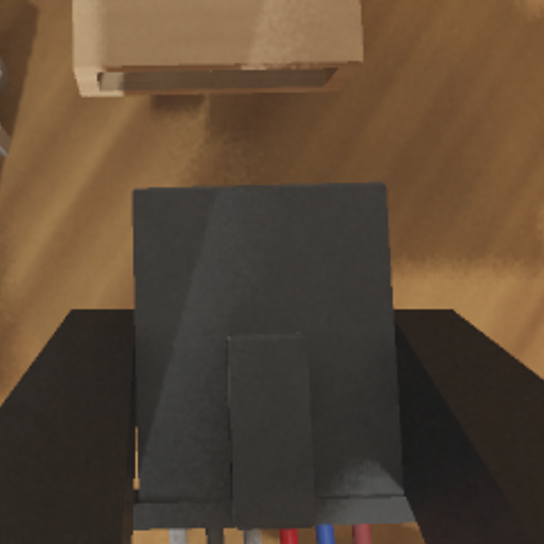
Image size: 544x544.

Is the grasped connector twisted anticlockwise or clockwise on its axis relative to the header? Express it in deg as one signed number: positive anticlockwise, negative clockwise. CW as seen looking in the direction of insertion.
1

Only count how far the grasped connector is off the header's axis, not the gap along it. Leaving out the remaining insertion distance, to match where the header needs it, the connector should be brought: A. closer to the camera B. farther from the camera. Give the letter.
B

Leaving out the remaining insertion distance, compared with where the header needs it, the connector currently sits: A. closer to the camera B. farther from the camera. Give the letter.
A

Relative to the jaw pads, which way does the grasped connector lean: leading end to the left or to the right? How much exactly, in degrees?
Left, 1°

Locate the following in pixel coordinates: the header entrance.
[214, 79]

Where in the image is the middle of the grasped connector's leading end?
[255, 189]

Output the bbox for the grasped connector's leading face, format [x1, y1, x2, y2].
[131, 181, 386, 197]

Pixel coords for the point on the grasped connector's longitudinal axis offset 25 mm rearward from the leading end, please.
[267, 489]

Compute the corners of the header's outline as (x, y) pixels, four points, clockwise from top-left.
[96, 72], [338, 67], [324, 86], [99, 91]

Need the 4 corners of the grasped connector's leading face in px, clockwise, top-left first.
[131, 187], [386, 181], [369, 190], [133, 197]

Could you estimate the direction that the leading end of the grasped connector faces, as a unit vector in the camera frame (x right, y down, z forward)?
[-0.03, -0.99, 0.11]

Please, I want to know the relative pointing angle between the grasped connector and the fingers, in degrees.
64°

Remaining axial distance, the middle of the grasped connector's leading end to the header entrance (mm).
11.0 mm

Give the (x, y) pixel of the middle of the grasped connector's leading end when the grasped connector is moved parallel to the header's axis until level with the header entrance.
[250, 64]

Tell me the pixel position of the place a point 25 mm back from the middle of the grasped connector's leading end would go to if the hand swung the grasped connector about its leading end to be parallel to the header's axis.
[267, 489]
